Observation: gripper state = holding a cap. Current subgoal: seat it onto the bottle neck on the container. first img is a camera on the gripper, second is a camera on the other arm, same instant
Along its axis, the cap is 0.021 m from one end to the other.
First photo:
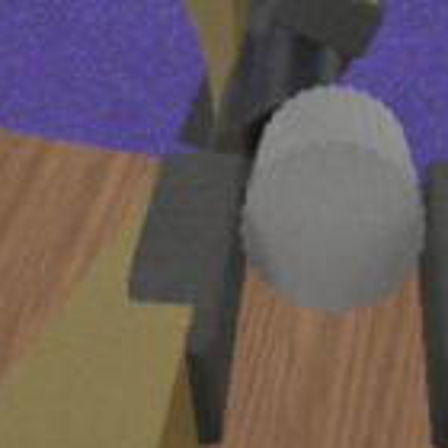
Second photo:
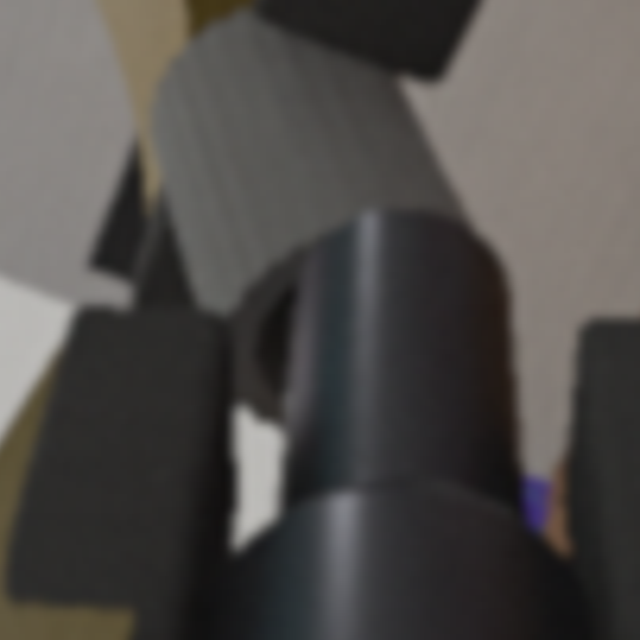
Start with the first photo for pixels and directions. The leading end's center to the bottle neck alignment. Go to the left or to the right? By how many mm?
Left, 5.0 mm

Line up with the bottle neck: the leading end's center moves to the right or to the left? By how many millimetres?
Left, 5.0 mm

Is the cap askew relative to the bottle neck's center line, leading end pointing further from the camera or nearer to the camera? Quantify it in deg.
Further, 19°

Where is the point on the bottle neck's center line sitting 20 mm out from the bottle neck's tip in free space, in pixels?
(274, 269)

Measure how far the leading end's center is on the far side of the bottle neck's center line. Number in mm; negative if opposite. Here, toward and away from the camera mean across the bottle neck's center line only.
-0.5

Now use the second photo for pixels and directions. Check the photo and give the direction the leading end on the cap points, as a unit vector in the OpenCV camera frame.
[0.30, 0.51, -0.81]

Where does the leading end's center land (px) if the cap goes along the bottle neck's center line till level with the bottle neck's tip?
(361, 365)

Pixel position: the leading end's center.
(363, 335)

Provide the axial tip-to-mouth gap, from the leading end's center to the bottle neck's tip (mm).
2.6 mm

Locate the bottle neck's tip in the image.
(404, 295)

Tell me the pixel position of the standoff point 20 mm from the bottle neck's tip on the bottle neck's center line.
(408, 99)

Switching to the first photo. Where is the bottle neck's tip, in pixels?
(288, 143)

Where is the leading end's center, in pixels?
(333, 156)

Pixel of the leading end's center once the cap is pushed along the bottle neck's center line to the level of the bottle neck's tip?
(334, 142)

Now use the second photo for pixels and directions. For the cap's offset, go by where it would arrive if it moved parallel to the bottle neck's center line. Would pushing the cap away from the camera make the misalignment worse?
Yes
